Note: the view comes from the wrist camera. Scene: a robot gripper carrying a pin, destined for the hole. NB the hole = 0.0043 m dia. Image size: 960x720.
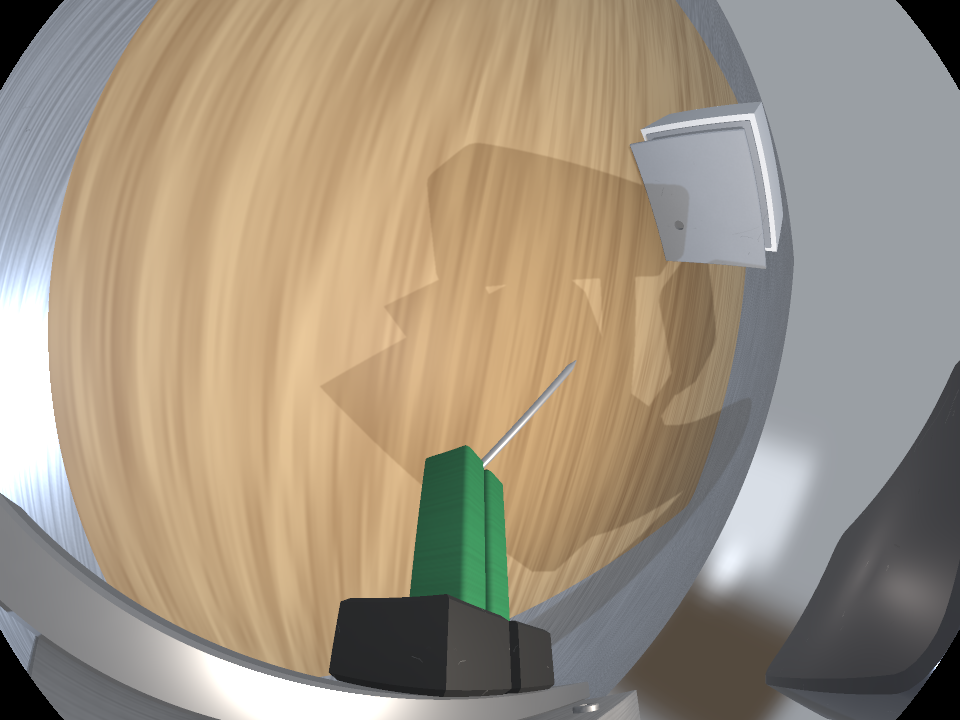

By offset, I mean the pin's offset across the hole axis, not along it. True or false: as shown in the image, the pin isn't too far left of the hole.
True
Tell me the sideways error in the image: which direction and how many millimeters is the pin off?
Right, 0.8 mm
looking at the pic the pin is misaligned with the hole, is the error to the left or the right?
to the right
